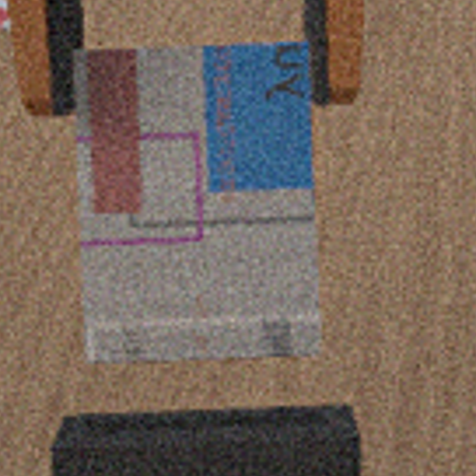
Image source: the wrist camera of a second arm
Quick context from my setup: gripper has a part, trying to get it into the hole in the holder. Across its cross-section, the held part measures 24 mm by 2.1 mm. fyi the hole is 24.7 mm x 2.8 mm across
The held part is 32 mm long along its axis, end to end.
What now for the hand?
It's lined up and straight, so guide it straight in.
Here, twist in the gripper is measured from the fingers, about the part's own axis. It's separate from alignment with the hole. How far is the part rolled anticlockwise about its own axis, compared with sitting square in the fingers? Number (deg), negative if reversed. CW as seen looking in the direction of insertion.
0
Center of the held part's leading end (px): [203, 357]
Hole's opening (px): [206, 423]
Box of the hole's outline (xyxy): [84, 413, 327, 432]
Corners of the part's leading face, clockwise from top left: [88, 358], [319, 350], [321, 356], [85, 365]
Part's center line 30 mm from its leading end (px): [191, 65]
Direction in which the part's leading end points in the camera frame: [0.04, 1.00, 0.01]
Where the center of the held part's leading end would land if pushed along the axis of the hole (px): [206, 423]
